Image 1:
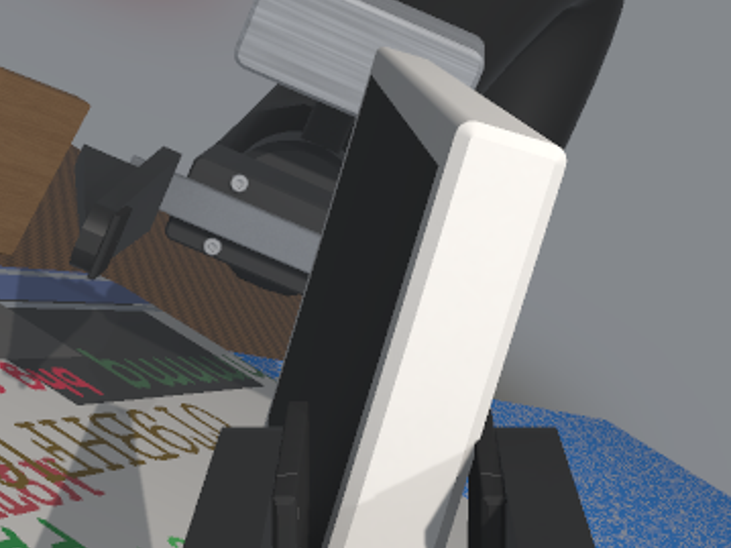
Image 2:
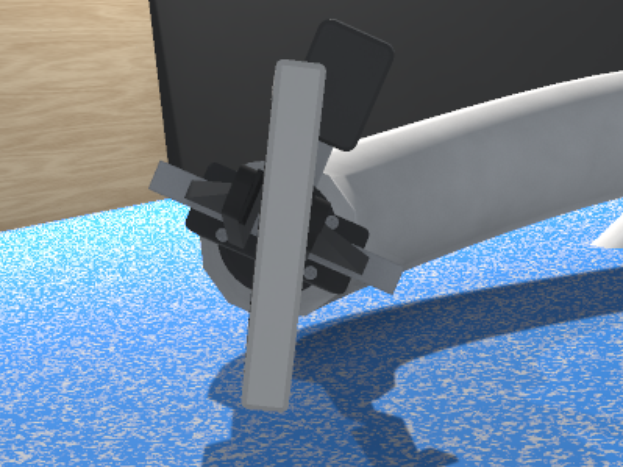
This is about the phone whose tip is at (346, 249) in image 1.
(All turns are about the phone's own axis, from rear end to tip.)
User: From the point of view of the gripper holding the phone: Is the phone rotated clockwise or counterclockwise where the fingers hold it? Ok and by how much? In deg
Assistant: clockwise, 16.8°
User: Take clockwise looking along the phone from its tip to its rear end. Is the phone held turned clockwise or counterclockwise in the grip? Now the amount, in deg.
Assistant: counterclockwise, 16.8°
